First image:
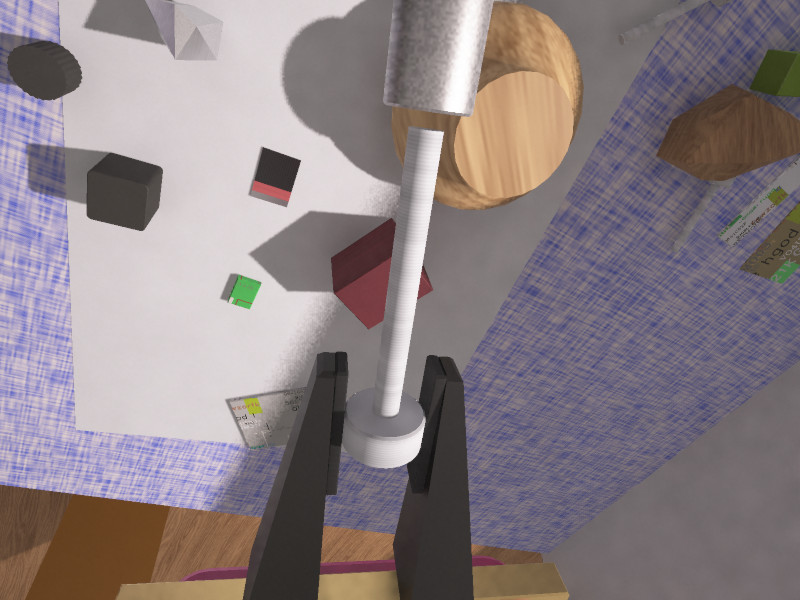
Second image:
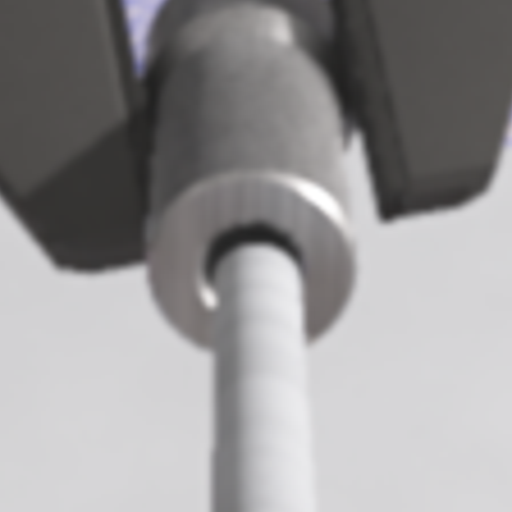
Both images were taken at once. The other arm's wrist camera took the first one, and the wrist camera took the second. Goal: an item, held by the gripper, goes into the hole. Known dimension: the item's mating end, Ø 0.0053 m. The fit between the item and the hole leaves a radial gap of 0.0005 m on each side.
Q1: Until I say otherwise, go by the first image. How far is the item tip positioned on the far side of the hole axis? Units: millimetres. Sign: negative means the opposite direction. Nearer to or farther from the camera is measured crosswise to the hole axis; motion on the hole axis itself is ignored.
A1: 0
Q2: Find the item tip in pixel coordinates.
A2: [426, 129]
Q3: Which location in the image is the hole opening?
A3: [427, 110]
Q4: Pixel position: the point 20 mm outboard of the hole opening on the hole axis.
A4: [408, 241]
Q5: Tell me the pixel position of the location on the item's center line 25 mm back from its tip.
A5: [403, 283]
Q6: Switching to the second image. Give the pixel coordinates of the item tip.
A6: [256, 285]
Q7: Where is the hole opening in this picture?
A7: [252, 270]
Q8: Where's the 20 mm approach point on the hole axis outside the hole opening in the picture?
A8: [256, 425]
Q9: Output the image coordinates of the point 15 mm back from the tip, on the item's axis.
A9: [259, 400]
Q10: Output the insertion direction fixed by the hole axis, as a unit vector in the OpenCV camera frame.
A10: [0.00, -0.57, 0.82]
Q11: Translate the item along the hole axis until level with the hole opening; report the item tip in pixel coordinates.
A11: [255, 268]
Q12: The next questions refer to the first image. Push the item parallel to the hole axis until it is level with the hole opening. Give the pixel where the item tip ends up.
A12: [429, 110]
